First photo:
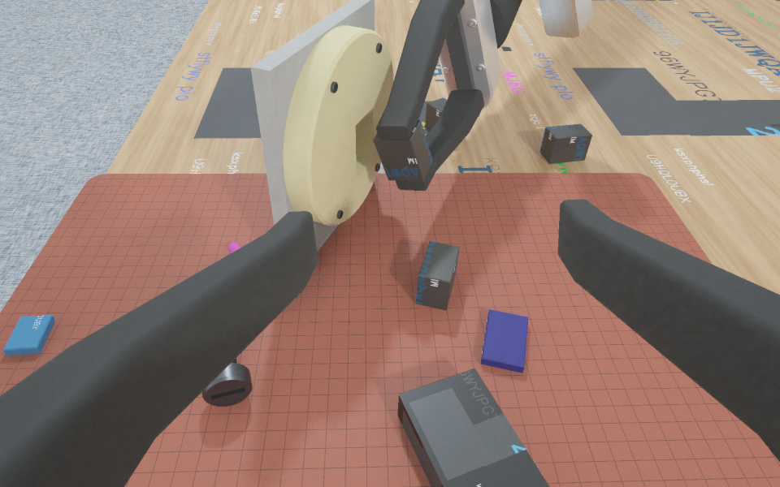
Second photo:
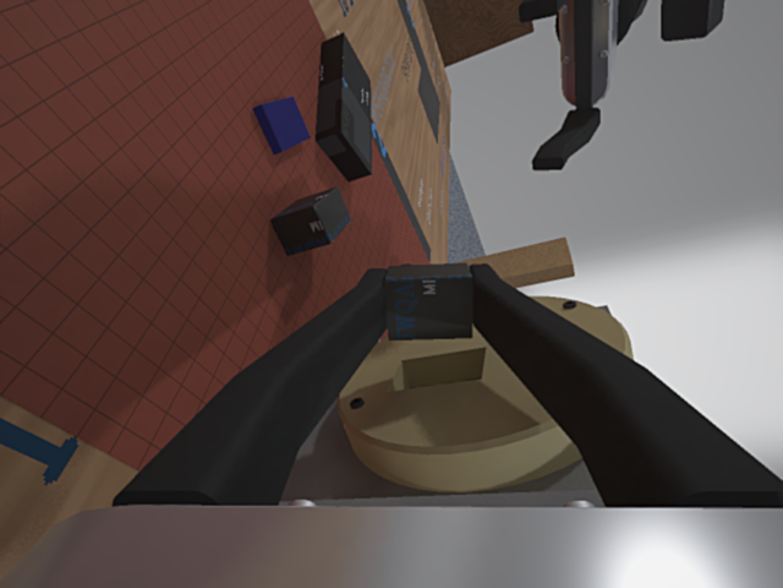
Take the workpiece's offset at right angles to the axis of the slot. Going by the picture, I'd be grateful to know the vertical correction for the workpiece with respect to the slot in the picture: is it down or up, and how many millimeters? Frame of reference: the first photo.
Up, 1.2 mm
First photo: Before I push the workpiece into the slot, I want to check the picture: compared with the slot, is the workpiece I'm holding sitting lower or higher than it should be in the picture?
lower
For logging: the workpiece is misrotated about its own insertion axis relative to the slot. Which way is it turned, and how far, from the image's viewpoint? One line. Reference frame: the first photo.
counterclockwise 11.6 degrees
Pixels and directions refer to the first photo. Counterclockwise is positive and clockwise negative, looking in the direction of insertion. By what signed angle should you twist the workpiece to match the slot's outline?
-11.6°
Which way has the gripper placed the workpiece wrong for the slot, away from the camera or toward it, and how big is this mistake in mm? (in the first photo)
Toward the camera, 3.2 mm.
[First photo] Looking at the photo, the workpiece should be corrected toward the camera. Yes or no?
No
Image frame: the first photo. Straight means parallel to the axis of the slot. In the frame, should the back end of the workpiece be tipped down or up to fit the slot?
down
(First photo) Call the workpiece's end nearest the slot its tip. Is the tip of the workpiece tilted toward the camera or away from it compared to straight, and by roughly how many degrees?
Away from the camera, 8.5°
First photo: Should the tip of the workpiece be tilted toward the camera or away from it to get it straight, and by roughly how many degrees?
Toward the camera, 8.5°
